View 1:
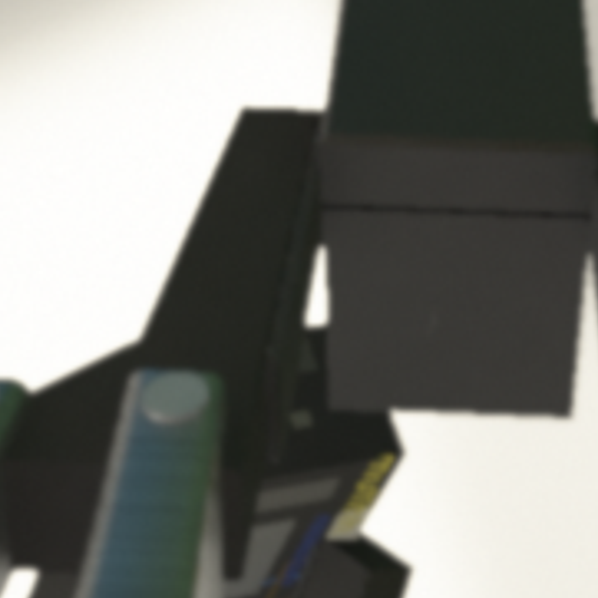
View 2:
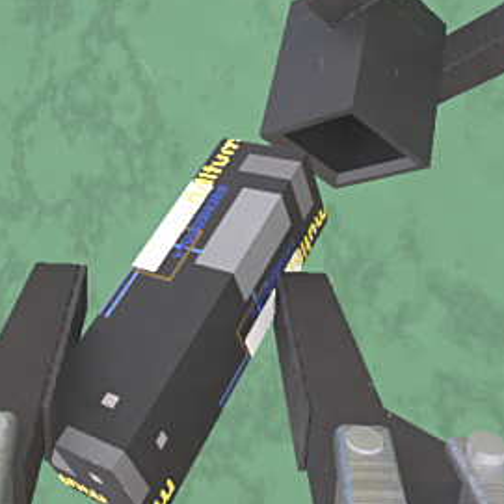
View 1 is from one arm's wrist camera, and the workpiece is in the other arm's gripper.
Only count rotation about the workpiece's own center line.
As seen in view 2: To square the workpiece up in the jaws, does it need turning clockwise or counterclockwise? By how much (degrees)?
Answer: 22 degrees clockwise
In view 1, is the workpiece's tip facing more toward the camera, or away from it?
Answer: Toward
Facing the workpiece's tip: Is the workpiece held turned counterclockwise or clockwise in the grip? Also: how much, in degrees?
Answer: 22 degrees clockwise
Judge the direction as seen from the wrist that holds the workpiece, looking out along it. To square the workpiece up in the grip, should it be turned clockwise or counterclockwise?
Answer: Clockwise
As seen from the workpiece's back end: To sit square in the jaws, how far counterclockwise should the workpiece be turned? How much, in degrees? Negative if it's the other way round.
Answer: -22
